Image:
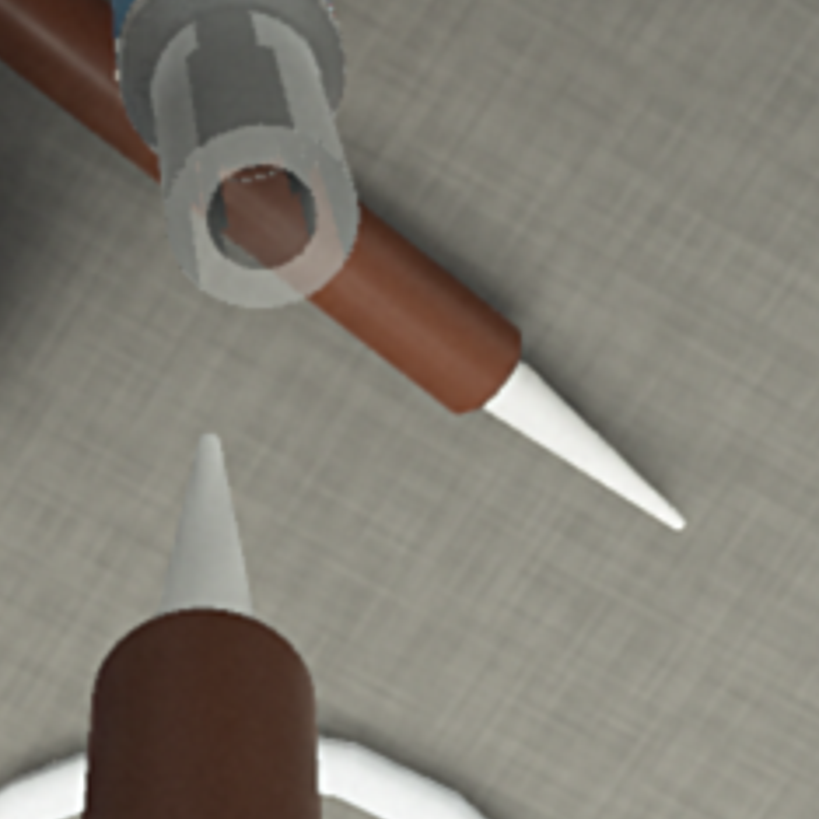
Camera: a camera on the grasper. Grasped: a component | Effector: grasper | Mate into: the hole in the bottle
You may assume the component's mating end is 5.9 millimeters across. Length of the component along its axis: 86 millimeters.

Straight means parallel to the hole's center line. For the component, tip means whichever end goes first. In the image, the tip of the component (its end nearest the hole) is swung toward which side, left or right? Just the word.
right

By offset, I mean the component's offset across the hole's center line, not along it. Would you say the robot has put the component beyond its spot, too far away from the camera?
Yes

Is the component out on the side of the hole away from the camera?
Yes

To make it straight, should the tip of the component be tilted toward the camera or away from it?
The tip should be tilted 2.9° away from the camera.

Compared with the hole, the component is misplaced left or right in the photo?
Left

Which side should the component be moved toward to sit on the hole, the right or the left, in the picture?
right
